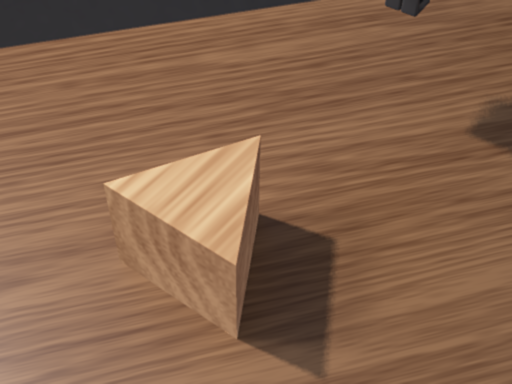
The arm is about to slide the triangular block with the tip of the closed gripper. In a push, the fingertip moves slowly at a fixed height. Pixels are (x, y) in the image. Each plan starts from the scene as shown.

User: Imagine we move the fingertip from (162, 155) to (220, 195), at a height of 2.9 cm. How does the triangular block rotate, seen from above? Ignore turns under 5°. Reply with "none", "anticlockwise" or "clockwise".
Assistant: clockwise

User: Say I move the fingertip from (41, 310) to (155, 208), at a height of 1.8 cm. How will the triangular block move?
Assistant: It slides, and turns clockwise by about 20° (seen from above).

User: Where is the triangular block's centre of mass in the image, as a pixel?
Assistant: (202, 232)
